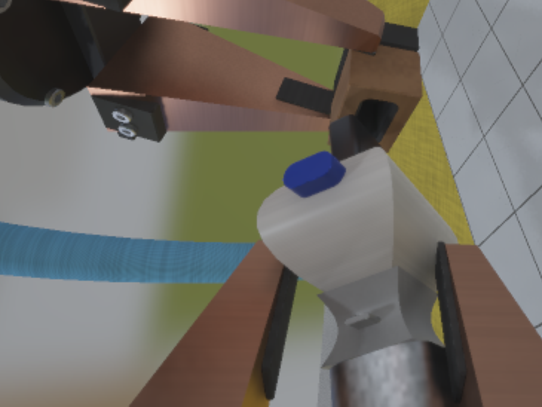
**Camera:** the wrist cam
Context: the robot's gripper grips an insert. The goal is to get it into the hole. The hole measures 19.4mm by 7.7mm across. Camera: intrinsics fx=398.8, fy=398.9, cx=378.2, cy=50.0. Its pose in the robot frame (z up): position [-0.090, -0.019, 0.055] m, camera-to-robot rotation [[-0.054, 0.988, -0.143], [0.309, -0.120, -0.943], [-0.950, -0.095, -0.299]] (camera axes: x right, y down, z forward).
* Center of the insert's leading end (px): (356, 136)
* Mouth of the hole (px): (370, 123)
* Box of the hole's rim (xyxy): [348, 100, 396, 143]
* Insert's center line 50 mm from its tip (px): (398, 392)
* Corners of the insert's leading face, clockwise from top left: (327, 123), (352, 112), (382, 147), (360, 157)
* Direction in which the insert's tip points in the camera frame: [-0.17, -0.66, 0.73]
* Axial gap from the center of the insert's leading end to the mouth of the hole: 3.3 mm
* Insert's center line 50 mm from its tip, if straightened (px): (342, 401)
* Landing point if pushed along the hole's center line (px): (357, 125)

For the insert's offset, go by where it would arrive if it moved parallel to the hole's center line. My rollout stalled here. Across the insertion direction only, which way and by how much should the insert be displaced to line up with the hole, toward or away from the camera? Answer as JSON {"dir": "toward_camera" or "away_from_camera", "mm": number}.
{"dir": "toward_camera", "mm": 1.1}

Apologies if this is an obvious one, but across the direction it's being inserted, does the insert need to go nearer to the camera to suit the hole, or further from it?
nearer

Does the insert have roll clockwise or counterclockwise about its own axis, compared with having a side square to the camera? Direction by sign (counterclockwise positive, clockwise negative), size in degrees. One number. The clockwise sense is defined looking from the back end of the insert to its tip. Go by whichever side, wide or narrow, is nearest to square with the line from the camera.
20.9

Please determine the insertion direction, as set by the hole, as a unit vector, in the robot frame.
[-0.83, -0.53, -0.14]

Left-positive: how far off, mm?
3.5 mm

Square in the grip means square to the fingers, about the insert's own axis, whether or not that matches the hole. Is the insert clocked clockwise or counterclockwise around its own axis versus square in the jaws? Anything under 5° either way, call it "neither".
Counterclockwise

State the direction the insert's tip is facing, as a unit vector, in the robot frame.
[-0.75, -0.66, 0.01]

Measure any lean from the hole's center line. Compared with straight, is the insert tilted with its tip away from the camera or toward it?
It's tilted with its tip away from the camera.

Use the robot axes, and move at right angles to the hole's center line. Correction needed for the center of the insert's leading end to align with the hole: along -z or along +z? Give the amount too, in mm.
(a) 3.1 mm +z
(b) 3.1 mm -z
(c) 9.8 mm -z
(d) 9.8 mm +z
b

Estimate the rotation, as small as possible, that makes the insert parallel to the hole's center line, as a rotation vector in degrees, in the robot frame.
[6, -7, -9]

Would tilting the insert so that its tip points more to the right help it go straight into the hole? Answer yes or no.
yes

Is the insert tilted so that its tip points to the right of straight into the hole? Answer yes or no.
no

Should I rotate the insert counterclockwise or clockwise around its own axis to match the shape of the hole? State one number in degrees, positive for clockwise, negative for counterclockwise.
38.8

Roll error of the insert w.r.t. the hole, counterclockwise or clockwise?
Counterclockwise

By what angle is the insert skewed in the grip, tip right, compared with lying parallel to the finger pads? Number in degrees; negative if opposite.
-10.7
